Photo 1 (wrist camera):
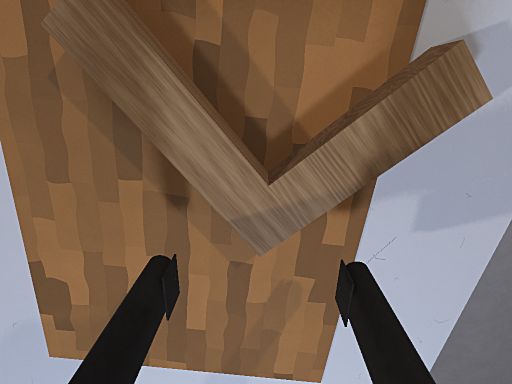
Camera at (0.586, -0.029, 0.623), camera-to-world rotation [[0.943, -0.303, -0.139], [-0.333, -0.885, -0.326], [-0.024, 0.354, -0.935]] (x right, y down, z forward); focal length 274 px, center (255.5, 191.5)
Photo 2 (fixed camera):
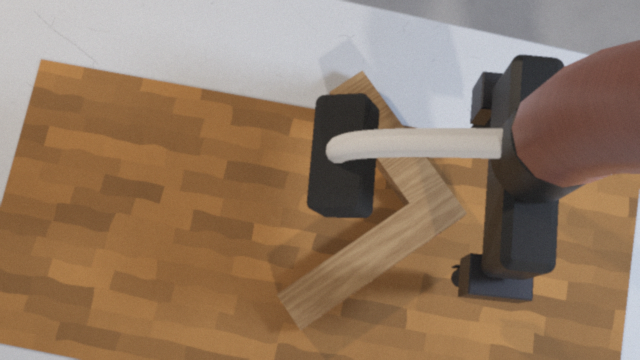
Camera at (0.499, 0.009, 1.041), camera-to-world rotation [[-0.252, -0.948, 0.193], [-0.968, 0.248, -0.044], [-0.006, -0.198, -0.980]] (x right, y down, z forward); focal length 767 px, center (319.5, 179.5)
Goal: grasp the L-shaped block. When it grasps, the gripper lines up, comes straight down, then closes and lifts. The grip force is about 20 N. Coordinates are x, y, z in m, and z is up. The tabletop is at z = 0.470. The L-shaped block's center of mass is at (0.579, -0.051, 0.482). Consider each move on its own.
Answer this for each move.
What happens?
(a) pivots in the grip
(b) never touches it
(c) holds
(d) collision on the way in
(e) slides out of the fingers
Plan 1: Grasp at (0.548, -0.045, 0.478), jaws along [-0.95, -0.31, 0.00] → c
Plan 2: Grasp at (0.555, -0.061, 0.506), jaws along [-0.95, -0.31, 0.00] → b
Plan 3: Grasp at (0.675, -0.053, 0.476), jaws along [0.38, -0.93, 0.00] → c
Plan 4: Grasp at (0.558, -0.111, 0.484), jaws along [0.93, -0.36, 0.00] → e
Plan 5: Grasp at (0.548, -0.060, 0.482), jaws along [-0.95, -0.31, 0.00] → c
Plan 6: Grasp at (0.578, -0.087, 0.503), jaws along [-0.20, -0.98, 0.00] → b
